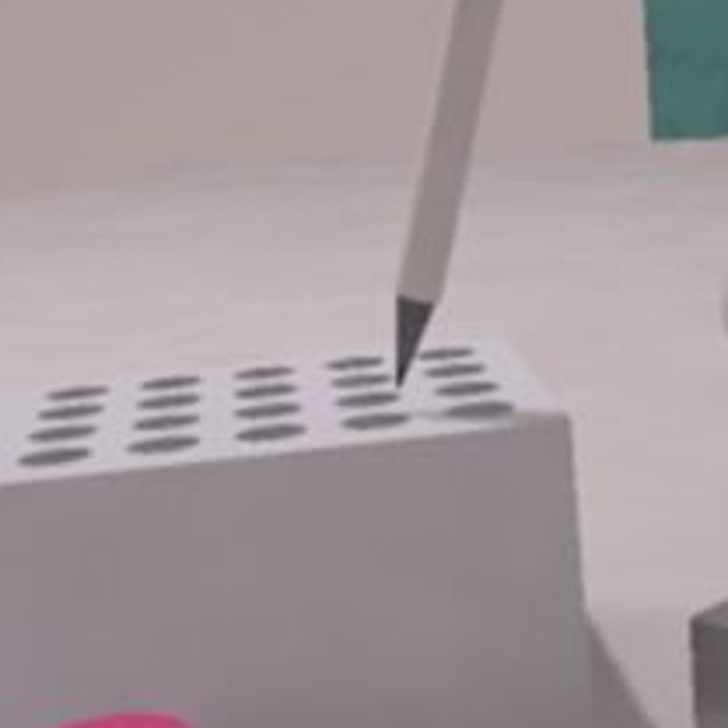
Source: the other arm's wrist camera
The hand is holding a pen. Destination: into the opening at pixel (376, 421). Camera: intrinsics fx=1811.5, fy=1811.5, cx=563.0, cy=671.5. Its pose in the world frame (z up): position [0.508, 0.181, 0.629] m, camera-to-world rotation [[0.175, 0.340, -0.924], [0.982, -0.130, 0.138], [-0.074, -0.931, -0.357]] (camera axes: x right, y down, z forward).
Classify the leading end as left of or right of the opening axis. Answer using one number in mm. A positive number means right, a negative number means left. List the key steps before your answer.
Leading end at x=398, y=388, opening at x=376, y=421
Gap along the axis ≈ 3.7 mm
Pushed straight in, it lands at x=400, y=411
Its miss has a component of 25.7 px right
Scale that way ≈ 6.55 px/mm
Offset = 25.7 / 6.55 = 3.9 mm
Answer: 3.9

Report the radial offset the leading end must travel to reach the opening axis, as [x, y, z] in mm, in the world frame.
[4.5, -4.2, 0.0]

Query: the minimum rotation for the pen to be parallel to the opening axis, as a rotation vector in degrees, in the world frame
[17, -1, 0]

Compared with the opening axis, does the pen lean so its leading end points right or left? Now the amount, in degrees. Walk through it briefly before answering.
Leading end at x=398, y=388
50 mm back along its center line: x=466, y=53
If it were straight, that would be at x=361, y=45
The difference has a component of 103.6 px right
At about 6.93 px/mm, that's 103.6 / 6.93 = 14.9 mm
Its tail end leans asin(14.9 / 50) = 17° that way, so its leading end points left
Answer: left, 17 degrees

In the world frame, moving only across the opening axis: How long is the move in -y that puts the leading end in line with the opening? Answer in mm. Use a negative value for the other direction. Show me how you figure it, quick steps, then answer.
Move right ≈ -3.9 mm, along [0.06, 1.00, 0.00]
Move away from the camera ≈ -4.7 mm, along [-1.00, 0.06, 0.00]
y: -3.9 × 1.0 + -4.7 × 0.06 = -4.2 mm
Answer: 4.2

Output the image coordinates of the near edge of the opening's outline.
x=376, y=429

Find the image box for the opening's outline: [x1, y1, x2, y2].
[339, 412, 412, 429]

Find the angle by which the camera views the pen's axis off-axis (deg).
79 degrees

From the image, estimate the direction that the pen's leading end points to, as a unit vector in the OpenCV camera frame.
[-0.23, 0.92, 0.32]

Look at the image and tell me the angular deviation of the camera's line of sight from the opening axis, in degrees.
77 degrees

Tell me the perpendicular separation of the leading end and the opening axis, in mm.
6.1 mm
